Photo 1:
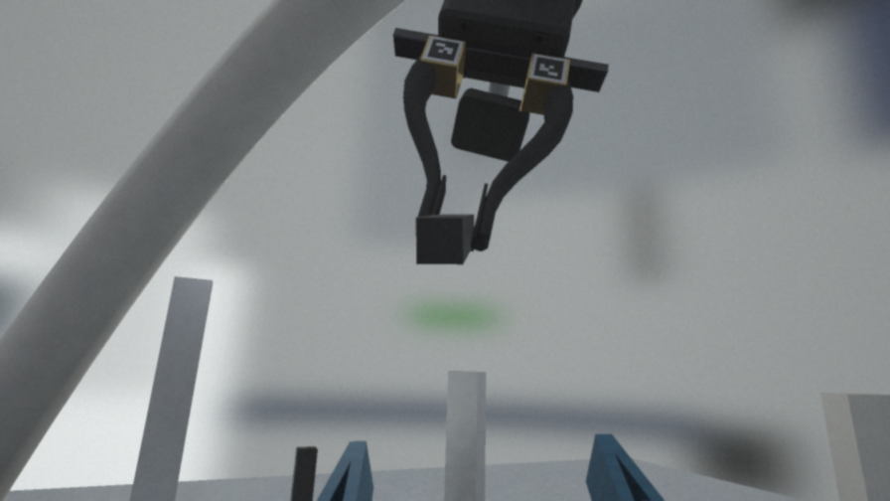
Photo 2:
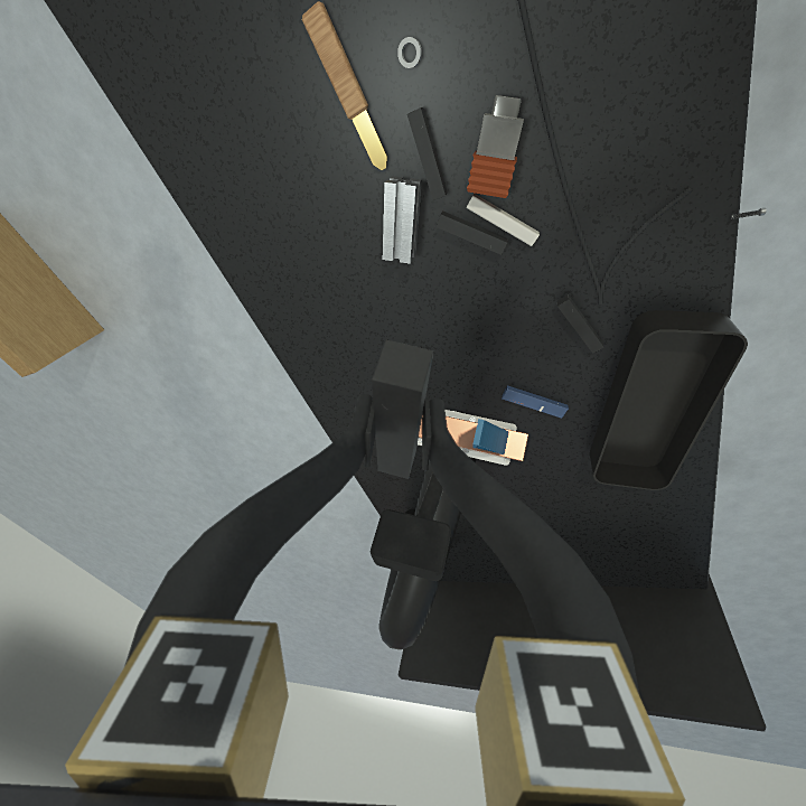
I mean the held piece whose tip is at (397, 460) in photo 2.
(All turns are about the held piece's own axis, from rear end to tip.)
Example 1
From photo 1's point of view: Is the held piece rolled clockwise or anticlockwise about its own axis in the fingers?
anticlockwise

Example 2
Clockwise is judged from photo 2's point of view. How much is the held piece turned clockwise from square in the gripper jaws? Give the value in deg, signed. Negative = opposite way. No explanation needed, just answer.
+12
